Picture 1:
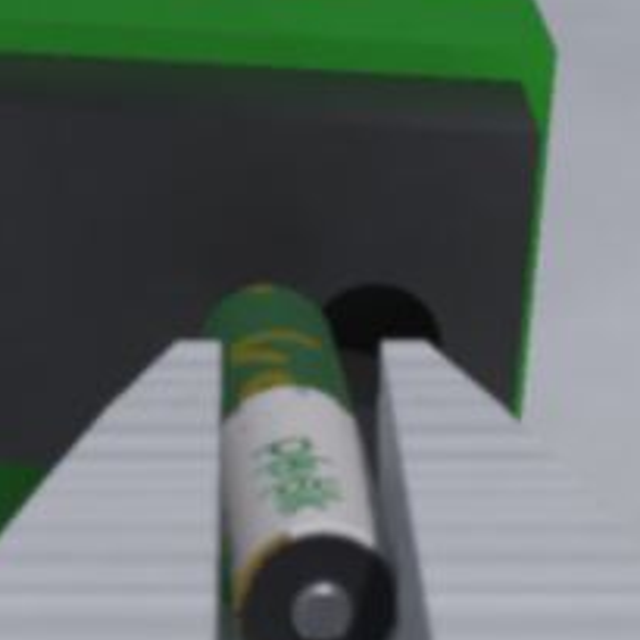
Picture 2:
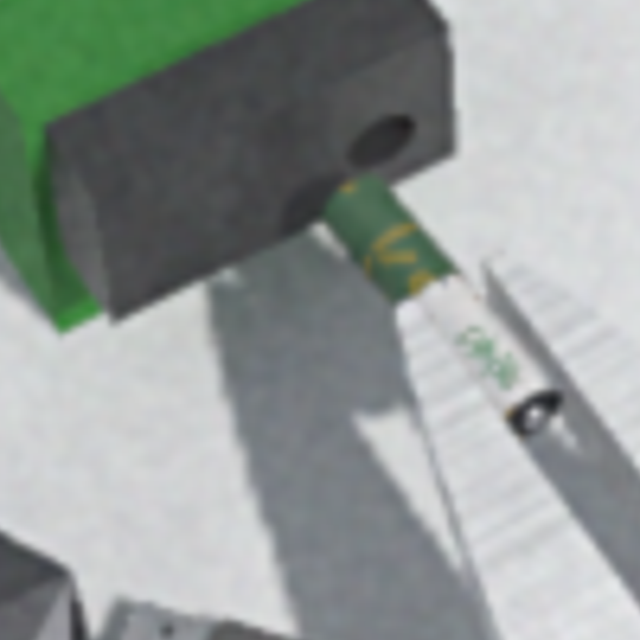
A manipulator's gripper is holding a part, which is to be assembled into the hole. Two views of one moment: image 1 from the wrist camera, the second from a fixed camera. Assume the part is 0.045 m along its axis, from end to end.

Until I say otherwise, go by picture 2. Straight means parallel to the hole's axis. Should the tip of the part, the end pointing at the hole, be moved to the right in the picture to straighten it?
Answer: Yes
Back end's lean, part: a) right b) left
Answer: a
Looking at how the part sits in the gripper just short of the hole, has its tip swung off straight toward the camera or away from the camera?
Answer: Its tip has swung 2° away from the camera.
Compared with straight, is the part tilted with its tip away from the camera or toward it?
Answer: It's tilted with its tip away from the camera.
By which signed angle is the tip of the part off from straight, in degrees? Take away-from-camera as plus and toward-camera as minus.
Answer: +2°
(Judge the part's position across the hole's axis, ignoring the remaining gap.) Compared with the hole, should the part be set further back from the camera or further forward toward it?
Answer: Further back
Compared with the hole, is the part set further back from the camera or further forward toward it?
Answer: Further forward
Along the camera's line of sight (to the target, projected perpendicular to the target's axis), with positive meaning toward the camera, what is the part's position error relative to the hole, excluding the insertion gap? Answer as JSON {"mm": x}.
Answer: {"mm": 5.7}
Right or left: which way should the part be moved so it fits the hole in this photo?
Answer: right
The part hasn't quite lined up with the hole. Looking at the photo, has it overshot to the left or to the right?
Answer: It has overshot to the left.
